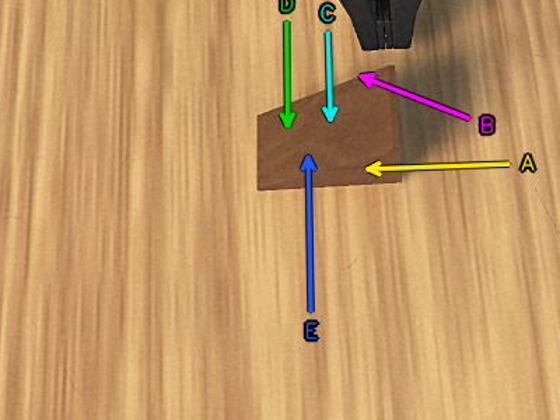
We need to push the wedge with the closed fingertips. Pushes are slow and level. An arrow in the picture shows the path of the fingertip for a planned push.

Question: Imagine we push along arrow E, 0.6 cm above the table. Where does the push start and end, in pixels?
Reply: From (310, 310) to (308, 157)

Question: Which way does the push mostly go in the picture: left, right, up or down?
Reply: up

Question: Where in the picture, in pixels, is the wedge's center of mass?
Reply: (345, 137)

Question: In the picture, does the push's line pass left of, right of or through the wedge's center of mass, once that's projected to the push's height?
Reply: Left of it

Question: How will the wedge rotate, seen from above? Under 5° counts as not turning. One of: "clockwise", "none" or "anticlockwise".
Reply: clockwise
